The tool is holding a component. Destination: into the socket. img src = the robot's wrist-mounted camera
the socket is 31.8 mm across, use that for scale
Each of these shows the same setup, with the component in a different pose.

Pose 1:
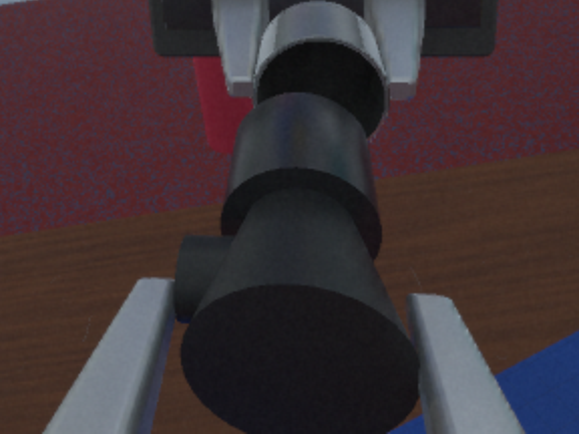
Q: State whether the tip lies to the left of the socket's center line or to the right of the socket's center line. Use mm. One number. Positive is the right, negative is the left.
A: -5
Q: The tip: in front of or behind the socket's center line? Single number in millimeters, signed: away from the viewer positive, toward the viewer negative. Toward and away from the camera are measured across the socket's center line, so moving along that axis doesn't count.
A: 3
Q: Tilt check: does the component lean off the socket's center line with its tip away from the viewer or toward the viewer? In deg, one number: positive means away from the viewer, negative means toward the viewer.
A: -5
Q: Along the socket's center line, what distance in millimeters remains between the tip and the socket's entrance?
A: 15 mm

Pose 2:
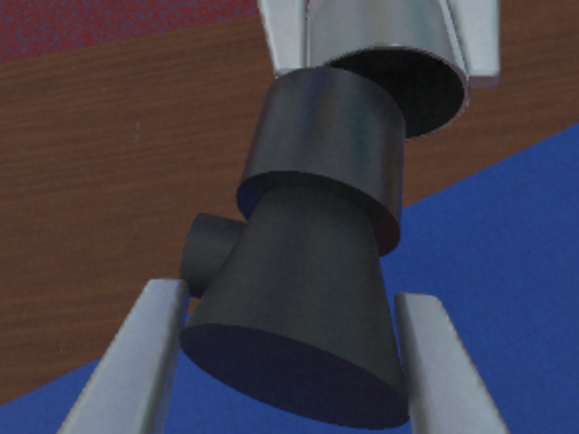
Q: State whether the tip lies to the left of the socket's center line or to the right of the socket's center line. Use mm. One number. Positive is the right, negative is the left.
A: -11
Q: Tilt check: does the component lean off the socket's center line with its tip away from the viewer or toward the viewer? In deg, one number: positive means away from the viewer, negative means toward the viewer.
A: 2
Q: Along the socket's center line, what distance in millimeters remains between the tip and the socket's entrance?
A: 4 mm

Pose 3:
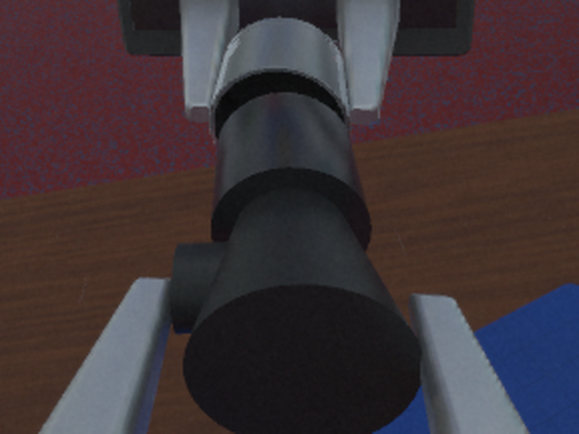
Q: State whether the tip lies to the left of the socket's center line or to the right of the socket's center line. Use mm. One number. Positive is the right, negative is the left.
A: 1
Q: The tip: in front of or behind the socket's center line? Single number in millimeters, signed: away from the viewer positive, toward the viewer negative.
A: -2
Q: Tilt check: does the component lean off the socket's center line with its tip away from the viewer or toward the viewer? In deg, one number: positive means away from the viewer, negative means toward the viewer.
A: 0
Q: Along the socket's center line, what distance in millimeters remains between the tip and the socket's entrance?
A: 8 mm

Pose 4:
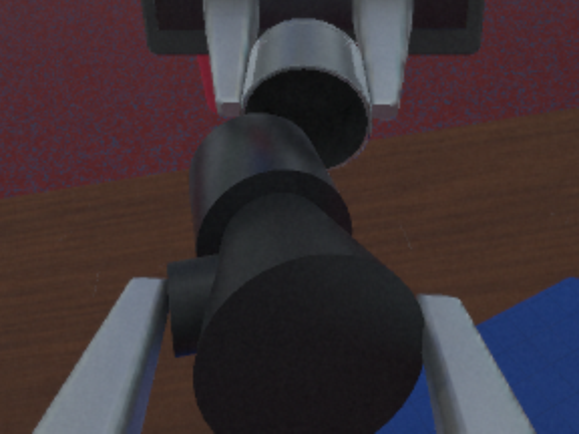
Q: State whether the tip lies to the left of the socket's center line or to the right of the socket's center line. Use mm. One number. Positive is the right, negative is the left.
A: -12
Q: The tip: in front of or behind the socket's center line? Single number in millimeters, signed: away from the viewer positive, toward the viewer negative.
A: 0
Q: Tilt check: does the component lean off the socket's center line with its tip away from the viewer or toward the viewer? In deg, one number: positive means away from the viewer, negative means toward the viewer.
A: 11
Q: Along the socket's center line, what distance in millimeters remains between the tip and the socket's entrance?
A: 19 mm

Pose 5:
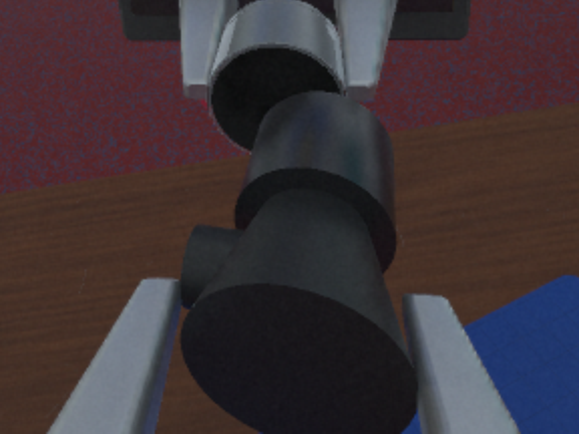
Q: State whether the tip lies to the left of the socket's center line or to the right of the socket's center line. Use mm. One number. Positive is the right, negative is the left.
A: 11
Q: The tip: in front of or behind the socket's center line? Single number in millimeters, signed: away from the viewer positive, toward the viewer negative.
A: 2
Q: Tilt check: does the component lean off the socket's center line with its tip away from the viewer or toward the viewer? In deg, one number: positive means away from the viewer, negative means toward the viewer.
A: -1
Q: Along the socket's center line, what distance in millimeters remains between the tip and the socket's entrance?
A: 11 mm

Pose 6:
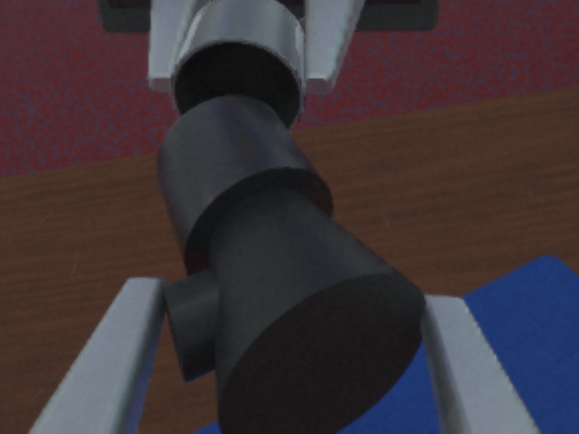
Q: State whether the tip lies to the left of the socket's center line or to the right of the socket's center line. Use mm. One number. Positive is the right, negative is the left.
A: -1
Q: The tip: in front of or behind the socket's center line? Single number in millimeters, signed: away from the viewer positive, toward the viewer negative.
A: 2
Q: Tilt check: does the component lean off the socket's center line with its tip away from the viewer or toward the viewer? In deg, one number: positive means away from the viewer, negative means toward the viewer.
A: 6
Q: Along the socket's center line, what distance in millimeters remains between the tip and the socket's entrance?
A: 18 mm

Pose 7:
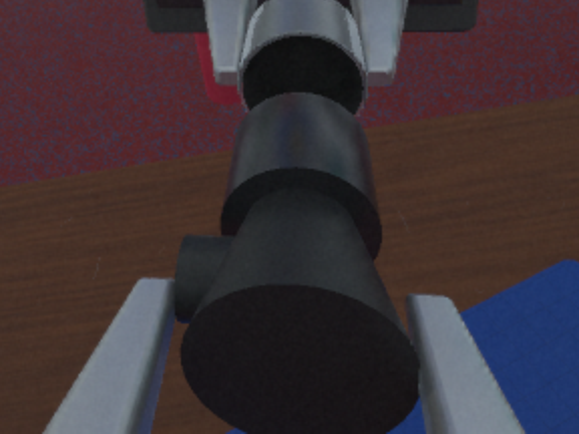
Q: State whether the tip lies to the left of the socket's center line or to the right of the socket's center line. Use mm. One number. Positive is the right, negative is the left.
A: 0
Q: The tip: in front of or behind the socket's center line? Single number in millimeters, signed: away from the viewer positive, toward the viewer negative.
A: 0
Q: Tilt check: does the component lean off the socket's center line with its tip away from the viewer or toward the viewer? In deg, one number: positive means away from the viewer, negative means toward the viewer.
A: 0
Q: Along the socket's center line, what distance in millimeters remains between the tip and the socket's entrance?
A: 22 mm

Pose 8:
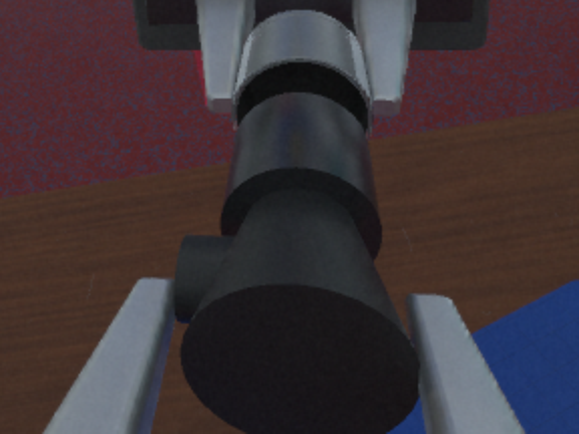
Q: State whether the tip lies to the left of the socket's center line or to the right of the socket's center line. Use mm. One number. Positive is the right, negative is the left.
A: 0
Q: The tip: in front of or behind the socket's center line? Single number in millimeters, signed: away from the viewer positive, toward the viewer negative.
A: 0
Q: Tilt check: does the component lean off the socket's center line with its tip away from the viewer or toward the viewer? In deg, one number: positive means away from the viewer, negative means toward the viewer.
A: 0
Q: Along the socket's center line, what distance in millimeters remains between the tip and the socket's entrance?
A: 10 mm
